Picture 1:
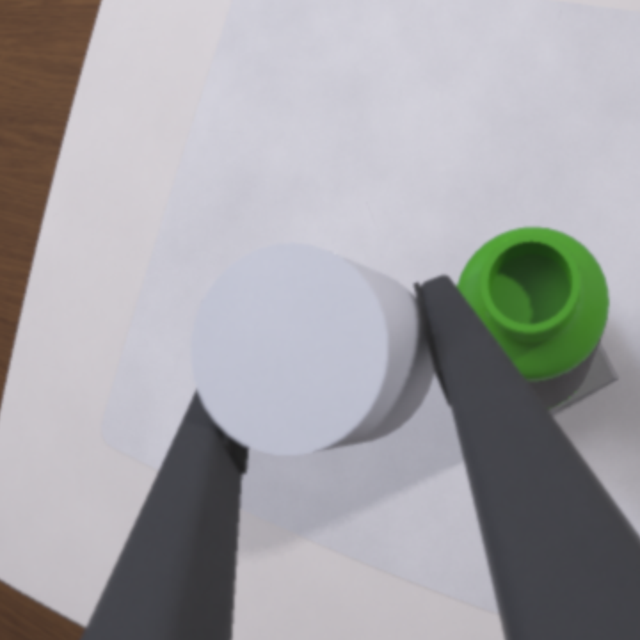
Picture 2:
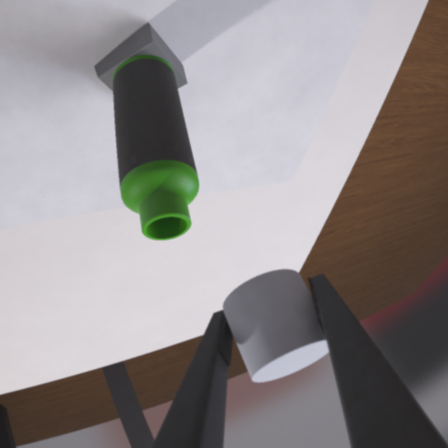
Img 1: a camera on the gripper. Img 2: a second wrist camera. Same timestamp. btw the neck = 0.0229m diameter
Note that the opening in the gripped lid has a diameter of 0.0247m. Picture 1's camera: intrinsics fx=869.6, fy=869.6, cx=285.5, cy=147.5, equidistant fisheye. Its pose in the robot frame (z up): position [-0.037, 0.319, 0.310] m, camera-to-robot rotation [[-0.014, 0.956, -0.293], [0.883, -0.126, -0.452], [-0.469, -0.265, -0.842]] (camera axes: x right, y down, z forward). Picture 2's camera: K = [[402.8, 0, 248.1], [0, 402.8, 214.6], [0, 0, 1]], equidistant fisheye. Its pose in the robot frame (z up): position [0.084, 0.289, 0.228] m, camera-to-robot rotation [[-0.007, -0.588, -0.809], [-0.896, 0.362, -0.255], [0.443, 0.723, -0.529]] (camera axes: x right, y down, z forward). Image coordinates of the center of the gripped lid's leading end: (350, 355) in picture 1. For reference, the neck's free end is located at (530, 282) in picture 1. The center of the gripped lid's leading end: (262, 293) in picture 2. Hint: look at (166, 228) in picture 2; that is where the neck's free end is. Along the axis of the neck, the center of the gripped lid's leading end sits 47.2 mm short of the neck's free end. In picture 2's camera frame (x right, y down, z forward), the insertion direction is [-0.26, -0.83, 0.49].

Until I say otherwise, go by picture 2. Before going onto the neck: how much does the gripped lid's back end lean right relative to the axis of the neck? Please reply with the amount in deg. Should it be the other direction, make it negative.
6.8
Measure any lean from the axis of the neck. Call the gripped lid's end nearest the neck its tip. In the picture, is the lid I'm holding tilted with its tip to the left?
Yes
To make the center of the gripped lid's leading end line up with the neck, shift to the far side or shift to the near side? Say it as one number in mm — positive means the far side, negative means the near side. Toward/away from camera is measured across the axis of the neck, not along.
21.5
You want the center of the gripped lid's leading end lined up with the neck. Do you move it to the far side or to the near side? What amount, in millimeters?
far side, 21.5 mm
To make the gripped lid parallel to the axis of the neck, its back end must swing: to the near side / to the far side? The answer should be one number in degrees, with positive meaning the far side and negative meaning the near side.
6.4
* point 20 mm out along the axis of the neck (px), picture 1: (528, 259)
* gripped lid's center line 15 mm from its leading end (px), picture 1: (317, 352)
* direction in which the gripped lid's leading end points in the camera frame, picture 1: [0.39, 0.25, 0.88]
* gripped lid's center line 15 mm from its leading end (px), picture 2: (279, 330)
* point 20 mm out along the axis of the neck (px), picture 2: (174, 268)
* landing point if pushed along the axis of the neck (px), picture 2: (230, 185)
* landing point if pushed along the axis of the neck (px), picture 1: (396, 387)
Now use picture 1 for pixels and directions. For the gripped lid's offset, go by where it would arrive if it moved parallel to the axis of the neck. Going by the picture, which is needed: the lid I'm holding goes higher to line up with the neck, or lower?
higher
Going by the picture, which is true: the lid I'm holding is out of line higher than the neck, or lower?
lower
